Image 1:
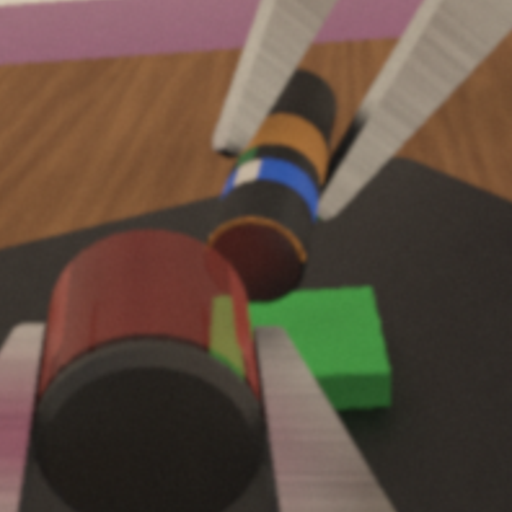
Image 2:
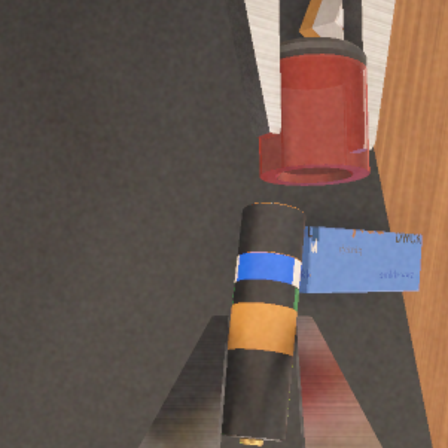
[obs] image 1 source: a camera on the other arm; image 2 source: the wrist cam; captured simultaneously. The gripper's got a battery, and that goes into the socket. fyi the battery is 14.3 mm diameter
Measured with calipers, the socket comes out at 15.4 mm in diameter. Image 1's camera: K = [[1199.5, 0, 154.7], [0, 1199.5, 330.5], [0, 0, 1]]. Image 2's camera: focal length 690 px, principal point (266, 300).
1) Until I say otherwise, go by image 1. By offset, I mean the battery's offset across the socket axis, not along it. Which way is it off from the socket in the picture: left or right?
Right

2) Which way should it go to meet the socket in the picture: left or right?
Left

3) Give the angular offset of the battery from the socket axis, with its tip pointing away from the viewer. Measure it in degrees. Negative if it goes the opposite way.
3

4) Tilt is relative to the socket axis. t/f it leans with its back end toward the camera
true

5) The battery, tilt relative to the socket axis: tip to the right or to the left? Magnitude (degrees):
12° left

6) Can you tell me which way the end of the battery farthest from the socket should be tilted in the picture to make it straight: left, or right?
Left

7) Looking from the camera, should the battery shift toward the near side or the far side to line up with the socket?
Far side
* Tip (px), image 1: (253, 263)
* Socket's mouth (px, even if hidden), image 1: (149, 317)
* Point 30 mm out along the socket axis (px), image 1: (149, 215)
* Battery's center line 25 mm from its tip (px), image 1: (276, 176)
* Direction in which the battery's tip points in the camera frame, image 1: [-0.21, 0.58, -0.78]
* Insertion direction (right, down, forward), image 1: [0.00, 0.53, -0.85]
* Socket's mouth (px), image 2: (314, 175)
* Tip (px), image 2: (274, 212)
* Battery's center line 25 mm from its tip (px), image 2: (263, 321)
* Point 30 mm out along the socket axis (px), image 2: (317, 300)
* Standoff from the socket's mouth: 10.2 mm
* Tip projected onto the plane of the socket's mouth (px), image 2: (273, 167)
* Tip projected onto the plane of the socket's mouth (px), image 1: (259, 301)

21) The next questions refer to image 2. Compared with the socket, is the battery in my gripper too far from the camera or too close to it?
It's too close to the camera.
